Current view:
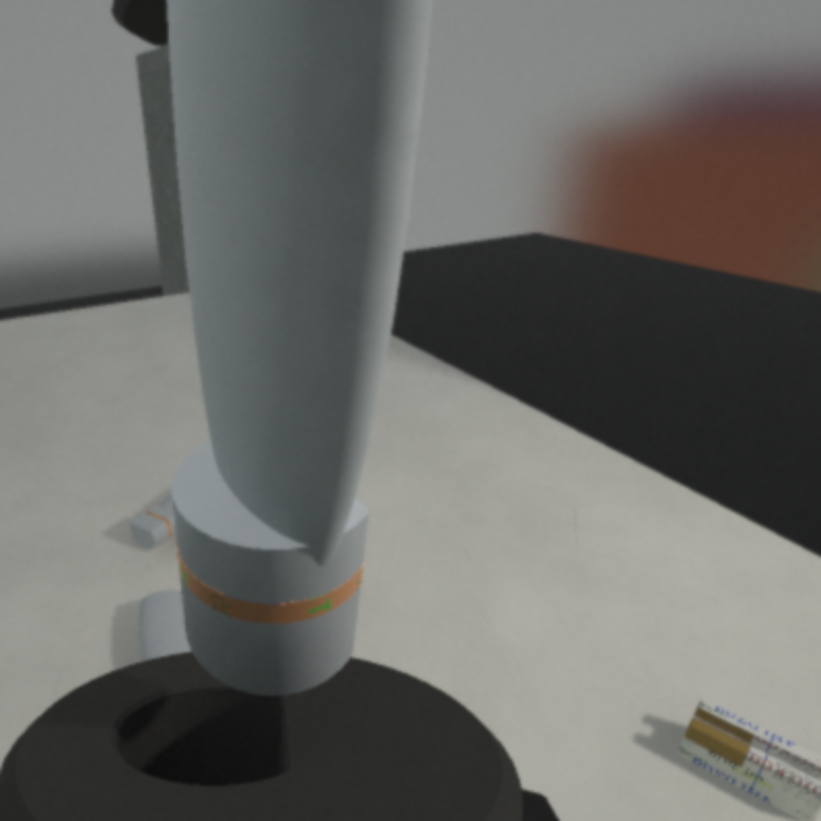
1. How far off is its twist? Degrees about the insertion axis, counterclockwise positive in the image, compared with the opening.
+27

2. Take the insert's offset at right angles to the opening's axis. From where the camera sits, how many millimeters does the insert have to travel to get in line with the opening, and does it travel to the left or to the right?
6 mm, to the left

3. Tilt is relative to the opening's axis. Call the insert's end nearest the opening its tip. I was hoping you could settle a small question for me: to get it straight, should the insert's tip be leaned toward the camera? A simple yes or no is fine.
Yes

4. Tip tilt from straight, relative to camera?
31° away from the camera.

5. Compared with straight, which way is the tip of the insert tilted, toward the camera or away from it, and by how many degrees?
Away from the camera, 31°

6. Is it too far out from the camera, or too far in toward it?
Too far out from the camera, 4 mm.

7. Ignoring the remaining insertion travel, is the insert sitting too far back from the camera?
Yes.
